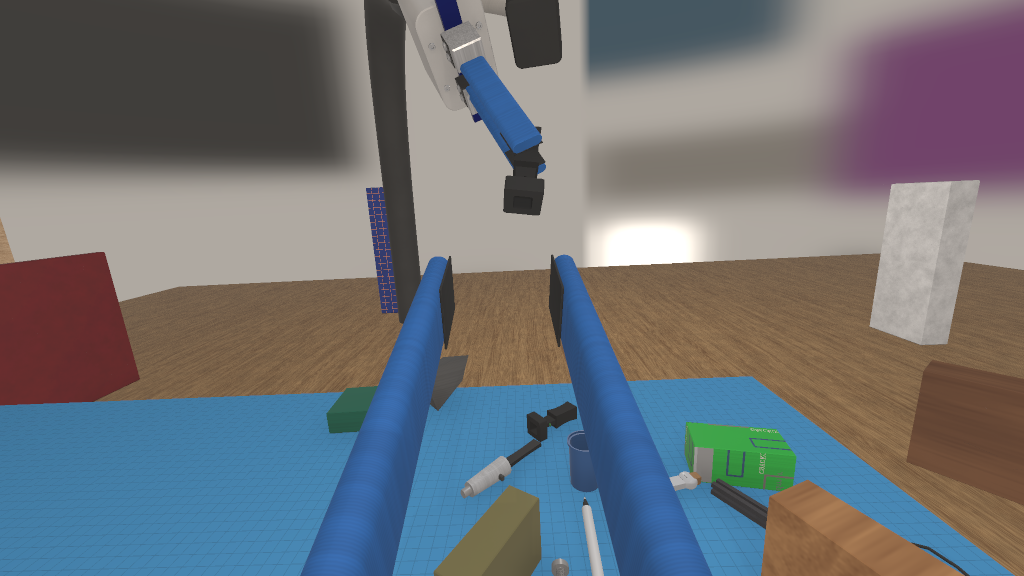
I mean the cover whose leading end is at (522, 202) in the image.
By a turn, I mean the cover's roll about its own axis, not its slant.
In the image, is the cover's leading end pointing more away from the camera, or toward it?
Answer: Toward
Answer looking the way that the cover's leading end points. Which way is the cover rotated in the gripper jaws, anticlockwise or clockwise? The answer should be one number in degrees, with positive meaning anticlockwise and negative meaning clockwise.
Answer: 13
